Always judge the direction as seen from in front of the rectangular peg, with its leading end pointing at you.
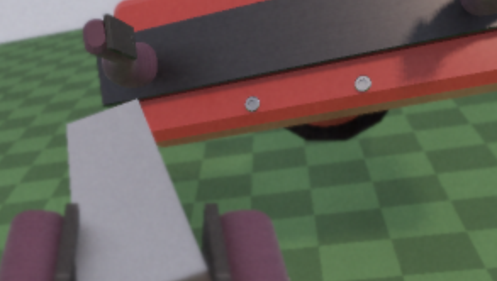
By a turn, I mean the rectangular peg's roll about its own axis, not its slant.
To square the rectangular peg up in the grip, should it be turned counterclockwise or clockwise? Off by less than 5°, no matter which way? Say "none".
counterclockwise
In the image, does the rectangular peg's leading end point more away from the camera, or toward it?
away
